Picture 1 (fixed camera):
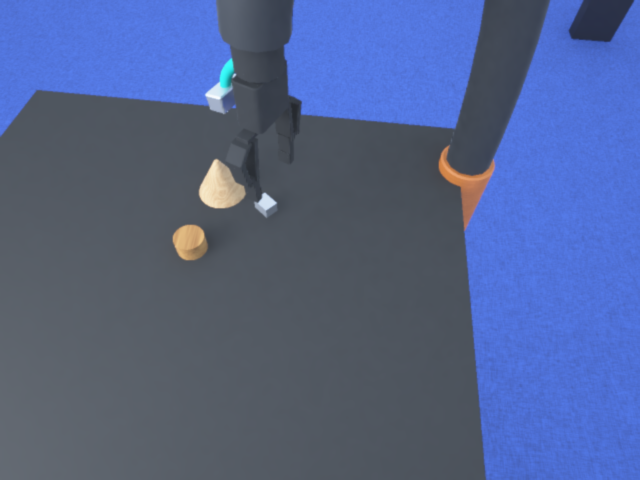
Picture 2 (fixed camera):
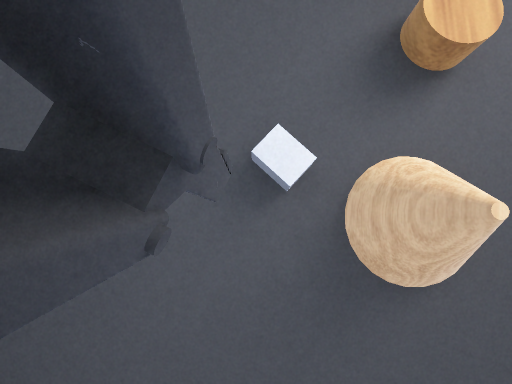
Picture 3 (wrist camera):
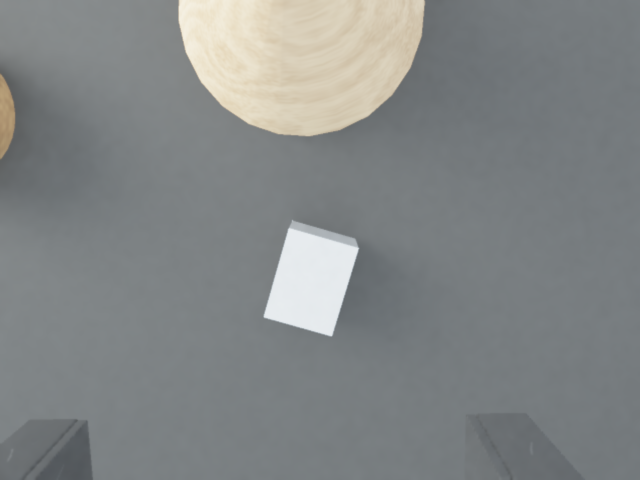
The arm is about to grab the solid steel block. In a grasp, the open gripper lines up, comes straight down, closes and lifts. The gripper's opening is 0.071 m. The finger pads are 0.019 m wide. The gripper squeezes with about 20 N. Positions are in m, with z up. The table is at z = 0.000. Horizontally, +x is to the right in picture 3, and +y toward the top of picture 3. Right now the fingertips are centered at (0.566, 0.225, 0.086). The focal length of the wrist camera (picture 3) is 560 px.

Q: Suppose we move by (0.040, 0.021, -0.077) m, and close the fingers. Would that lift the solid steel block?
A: No.

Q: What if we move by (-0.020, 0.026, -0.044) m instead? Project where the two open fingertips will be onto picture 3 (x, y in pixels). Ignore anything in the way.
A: (80, 280) and (351, 275)

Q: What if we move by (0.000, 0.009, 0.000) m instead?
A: (89, 423) and (466, 418)

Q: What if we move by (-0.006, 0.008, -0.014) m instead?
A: (87, 396) and (420, 391)
